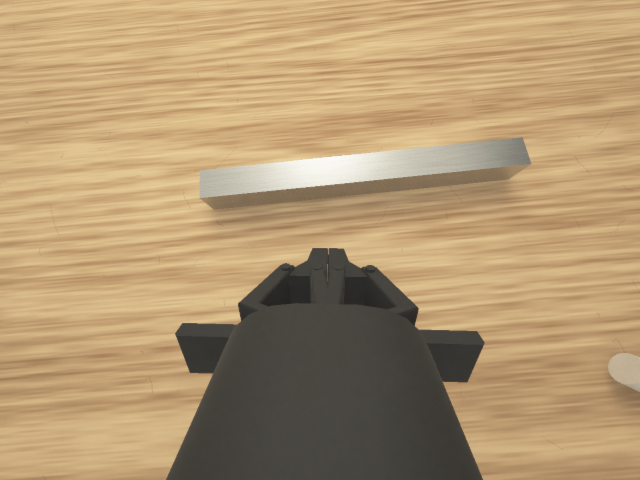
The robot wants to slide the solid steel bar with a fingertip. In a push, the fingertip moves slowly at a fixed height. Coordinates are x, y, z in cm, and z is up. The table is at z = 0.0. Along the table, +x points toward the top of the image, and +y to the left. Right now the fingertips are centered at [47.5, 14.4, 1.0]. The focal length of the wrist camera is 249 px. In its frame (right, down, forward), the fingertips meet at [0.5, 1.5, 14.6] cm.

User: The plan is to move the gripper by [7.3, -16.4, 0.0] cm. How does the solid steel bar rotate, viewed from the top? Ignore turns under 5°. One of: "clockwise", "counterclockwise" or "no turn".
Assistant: no turn
